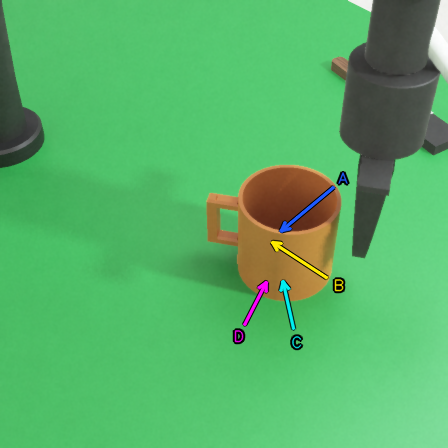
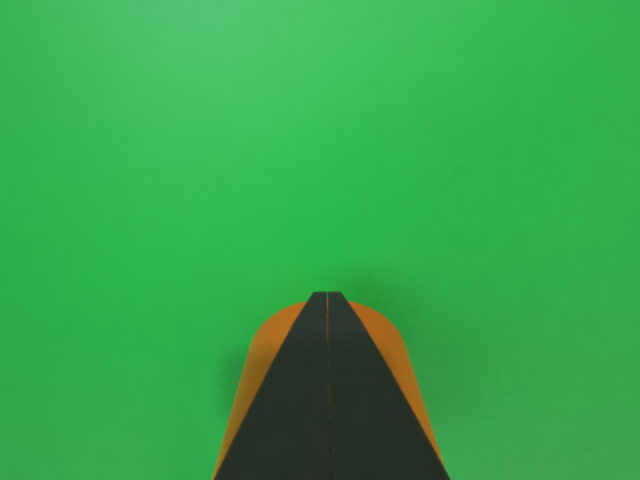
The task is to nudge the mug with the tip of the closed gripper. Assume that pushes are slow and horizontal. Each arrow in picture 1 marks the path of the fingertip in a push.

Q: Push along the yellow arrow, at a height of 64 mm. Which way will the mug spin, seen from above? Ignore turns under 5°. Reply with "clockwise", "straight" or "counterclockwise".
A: clockwise
